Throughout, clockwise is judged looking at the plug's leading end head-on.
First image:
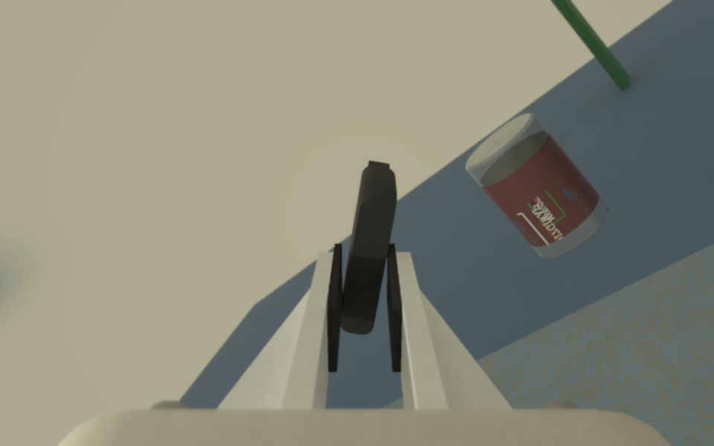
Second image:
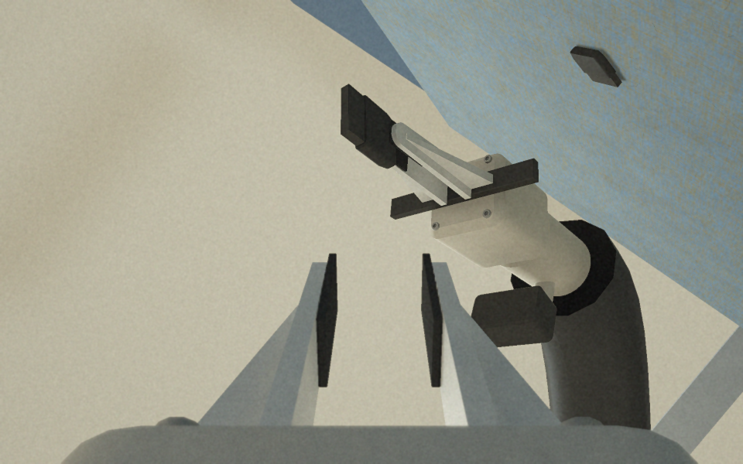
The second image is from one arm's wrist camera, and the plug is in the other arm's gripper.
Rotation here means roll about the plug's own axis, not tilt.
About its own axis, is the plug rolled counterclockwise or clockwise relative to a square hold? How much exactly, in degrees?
counterclockwise, 9°
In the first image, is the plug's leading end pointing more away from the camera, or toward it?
away
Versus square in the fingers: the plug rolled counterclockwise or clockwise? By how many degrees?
counterclockwise, 9°
